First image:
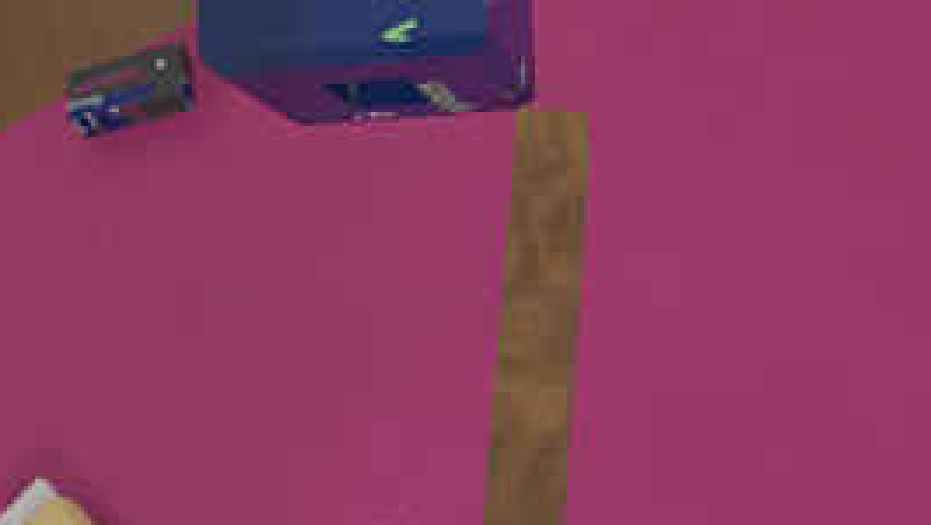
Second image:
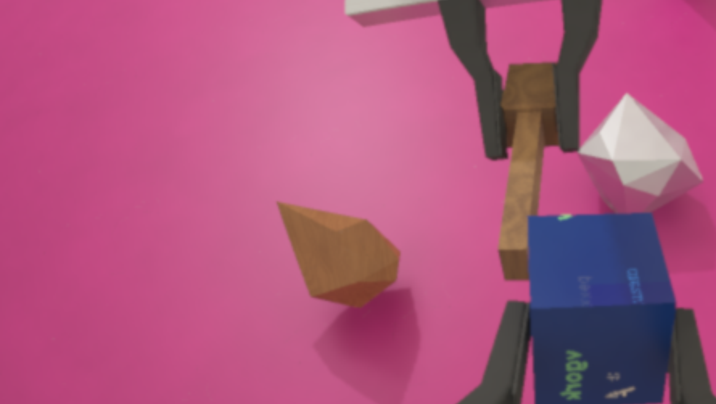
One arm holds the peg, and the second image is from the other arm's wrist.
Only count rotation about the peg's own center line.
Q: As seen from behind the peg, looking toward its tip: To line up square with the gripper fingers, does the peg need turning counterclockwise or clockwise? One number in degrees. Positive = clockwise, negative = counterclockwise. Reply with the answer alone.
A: 4.2
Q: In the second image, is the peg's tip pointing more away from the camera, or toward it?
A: Toward
